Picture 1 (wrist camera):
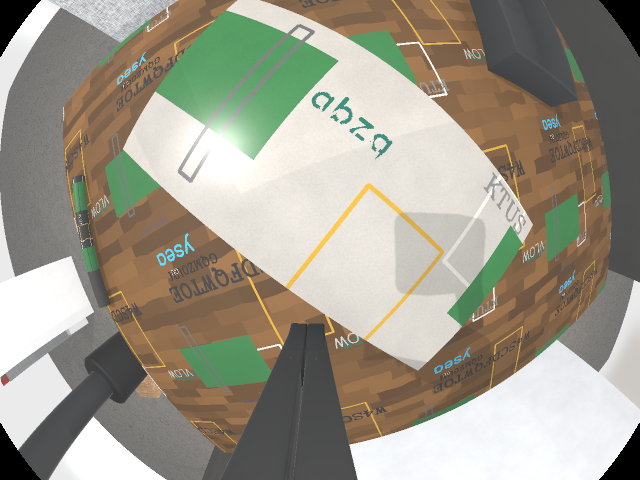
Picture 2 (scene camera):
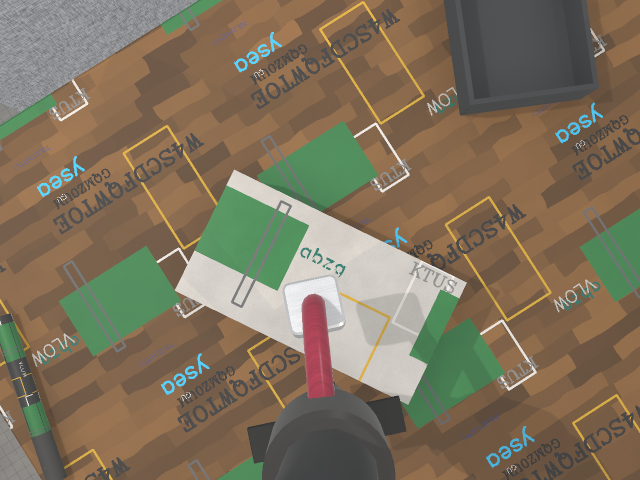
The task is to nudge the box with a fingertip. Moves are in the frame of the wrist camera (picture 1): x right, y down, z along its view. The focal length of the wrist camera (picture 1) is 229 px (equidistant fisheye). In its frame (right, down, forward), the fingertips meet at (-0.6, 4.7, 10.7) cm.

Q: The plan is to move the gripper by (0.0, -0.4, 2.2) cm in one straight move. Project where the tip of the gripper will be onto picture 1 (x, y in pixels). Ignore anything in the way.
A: (310, 312)

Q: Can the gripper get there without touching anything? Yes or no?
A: Yes

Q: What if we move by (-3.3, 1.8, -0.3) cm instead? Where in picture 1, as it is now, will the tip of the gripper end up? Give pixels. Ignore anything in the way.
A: (246, 363)

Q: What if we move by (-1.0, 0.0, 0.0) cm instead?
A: (287, 334)

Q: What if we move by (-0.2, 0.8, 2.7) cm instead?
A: (306, 328)
